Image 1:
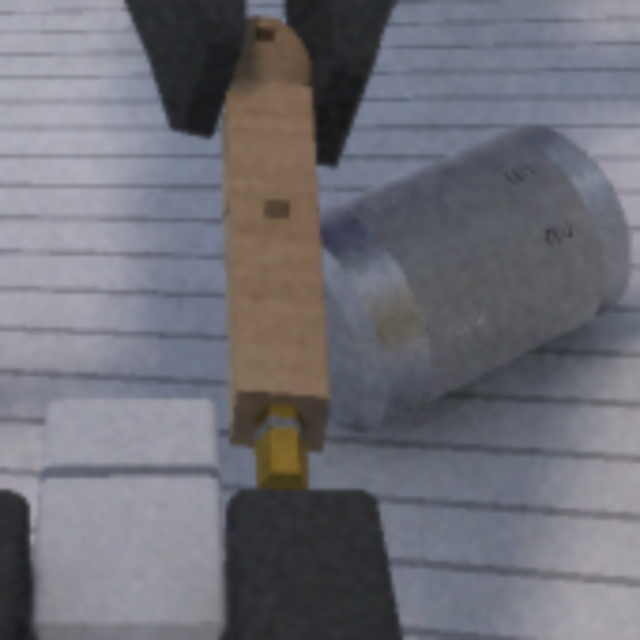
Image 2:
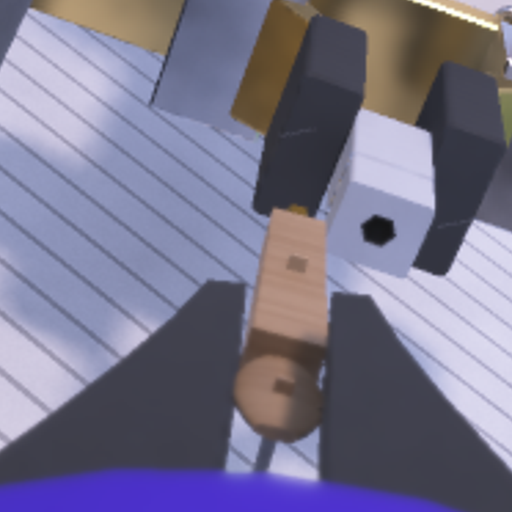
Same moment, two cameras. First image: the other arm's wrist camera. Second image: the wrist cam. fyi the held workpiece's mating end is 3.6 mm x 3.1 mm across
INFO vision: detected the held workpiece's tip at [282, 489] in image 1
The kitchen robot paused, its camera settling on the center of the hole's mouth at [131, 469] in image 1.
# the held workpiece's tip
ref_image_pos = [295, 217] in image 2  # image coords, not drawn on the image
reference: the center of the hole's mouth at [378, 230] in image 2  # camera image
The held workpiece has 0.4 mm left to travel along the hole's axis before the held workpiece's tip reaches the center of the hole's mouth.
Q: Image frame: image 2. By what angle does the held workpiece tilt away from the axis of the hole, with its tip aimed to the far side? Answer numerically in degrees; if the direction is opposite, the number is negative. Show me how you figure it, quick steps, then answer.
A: If it were straight, the held workpiece would be seen about 27° from end-on
It's seen about 17° from end-on
Its rear end leans 27 - 17 = 10° to the near side, so its tip points to the far side
So: 10
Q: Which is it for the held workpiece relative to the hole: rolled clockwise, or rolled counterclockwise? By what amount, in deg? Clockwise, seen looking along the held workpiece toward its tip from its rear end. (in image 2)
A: counterclockwise, 5°
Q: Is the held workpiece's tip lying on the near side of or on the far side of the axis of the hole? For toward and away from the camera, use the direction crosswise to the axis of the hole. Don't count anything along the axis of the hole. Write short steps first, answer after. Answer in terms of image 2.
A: Image 2: tip at [295, 217], hole at [378, 230]
Image 1: tip at [282, 489], hole at [131, 469]
Let g be the gap along the axis, d the offset away from image 2's camera, and s the offset to the right in image 2
s ≈ -10.1 mm
In image 2 it looks -1.3 mm out along the axis: 0.46 g + 0.89 d + 0.05 s = -1.3
In image 1 it looks -1.1 mm out along the axis: 0.54 g - 0.81 d + 0.22 s = -1.1
Solving: g = 0.4 mm, d = -1.1 mm
So: near side
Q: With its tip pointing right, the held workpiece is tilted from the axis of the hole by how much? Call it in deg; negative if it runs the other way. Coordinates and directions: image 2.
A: -1
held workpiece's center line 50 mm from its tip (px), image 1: [265, 83]
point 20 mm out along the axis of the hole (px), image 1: [133, 318]
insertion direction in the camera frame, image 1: [0.00, 0.30, -0.96]
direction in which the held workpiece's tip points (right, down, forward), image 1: [-0.03, 0.45, -0.89]
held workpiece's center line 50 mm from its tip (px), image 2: [280, 383]
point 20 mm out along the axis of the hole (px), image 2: [376, 314]
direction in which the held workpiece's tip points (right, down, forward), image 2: [0.05, -0.28, 0.96]
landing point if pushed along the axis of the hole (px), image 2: [296, 216]
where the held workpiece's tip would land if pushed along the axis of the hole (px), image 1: [283, 493]
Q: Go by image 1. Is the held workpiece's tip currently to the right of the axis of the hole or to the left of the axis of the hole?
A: right
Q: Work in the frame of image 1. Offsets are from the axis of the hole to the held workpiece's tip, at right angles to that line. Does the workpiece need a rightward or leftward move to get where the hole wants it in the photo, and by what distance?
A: Leftward, 9.9 mm
